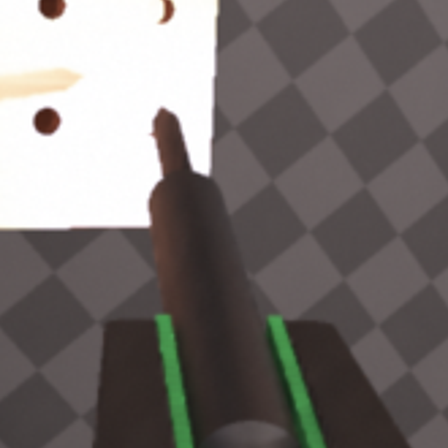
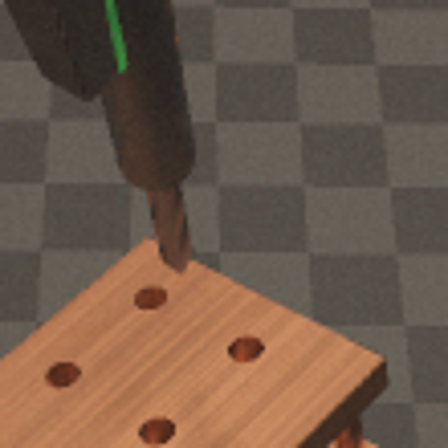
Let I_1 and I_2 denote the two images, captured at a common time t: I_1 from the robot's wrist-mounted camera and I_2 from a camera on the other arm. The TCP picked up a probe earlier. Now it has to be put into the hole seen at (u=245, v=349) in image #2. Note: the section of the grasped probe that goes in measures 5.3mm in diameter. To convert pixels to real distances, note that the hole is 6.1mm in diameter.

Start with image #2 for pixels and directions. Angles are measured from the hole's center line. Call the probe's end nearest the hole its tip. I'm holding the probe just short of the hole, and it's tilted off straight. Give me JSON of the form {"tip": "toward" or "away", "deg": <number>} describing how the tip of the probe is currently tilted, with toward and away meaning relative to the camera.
{"tip": "away", "deg": 21}

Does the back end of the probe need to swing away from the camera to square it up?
Yes

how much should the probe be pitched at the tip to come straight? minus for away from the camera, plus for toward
+21°

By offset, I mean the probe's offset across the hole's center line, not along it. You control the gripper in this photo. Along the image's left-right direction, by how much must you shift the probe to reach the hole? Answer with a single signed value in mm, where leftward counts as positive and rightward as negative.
-8.2 mm

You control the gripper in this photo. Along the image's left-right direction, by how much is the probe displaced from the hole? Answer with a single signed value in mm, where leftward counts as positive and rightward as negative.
+8.2 mm
